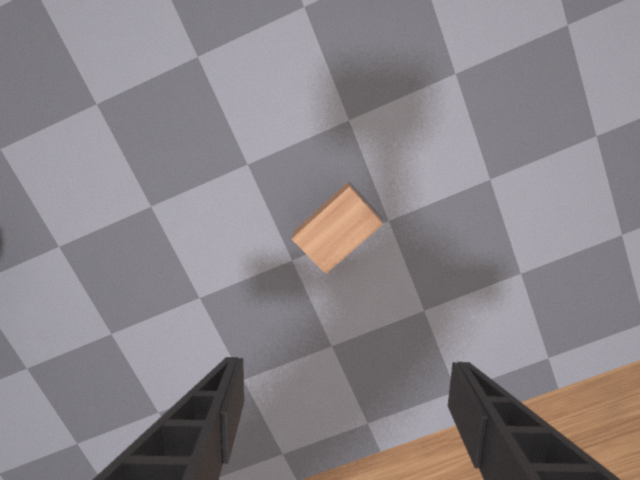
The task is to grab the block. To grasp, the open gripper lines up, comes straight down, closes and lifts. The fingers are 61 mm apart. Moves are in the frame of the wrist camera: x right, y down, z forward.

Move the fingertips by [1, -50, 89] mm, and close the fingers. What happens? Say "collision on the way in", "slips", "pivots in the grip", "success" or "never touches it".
success
